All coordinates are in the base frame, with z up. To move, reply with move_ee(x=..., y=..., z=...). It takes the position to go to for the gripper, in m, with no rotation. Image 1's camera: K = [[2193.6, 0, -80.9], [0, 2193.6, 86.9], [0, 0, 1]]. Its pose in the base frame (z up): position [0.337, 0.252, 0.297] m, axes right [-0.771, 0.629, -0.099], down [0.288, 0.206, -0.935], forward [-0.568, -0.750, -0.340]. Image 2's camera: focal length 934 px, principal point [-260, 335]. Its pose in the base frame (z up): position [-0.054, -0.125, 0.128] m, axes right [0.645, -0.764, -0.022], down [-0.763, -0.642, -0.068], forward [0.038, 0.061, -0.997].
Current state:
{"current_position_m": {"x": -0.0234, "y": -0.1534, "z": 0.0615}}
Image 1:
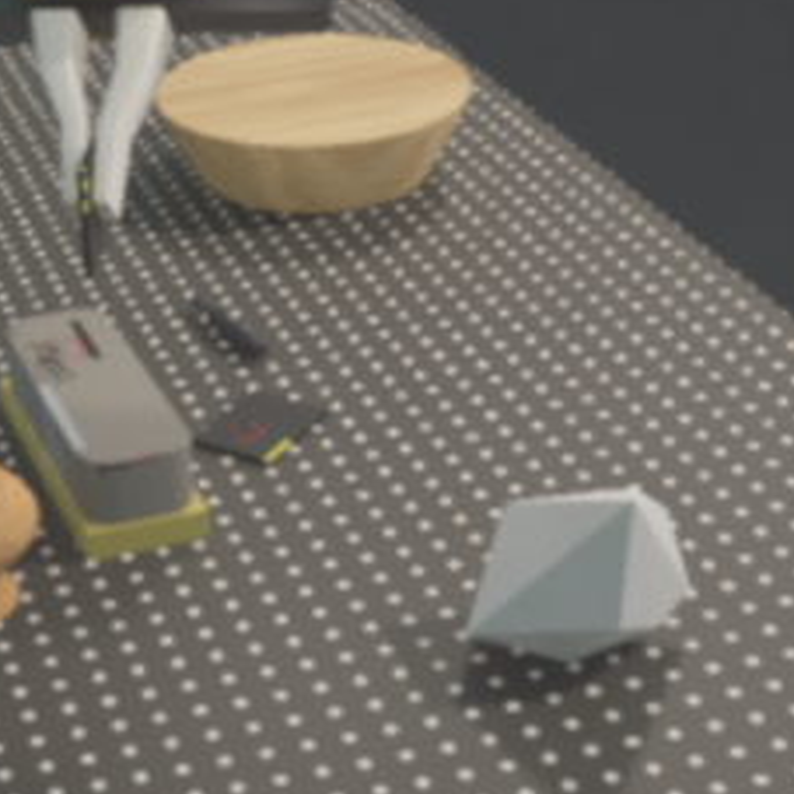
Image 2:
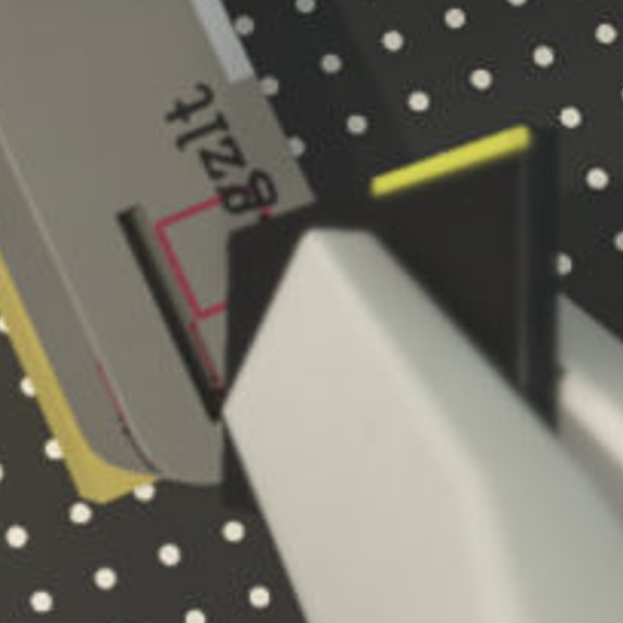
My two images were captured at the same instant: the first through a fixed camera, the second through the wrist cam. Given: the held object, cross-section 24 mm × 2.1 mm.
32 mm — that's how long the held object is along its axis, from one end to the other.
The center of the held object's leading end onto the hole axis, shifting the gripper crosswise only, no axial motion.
move_ee(x=-0.0158, y=-0.1519, z=0.0615)
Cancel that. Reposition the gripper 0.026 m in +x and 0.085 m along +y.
move_ee(x=0.0026, y=-0.0684, z=0.0615)
